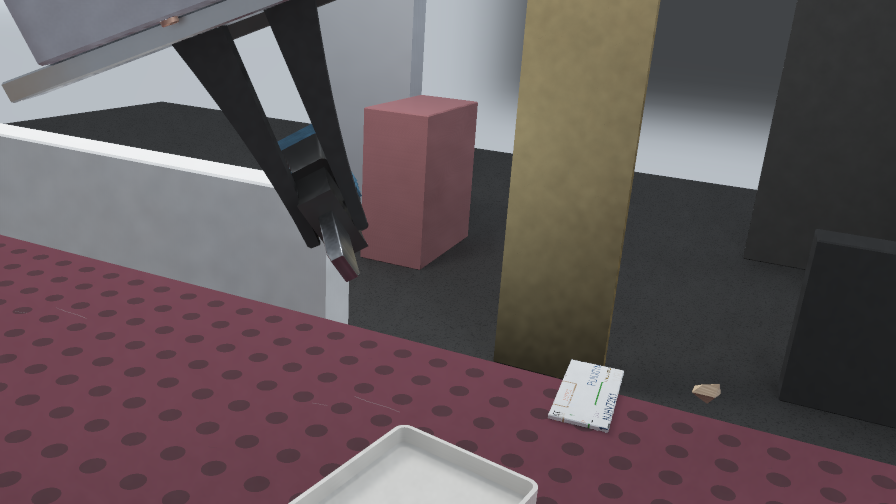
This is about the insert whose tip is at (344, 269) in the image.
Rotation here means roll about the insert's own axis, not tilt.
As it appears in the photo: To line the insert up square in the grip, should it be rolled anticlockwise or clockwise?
Clockwise
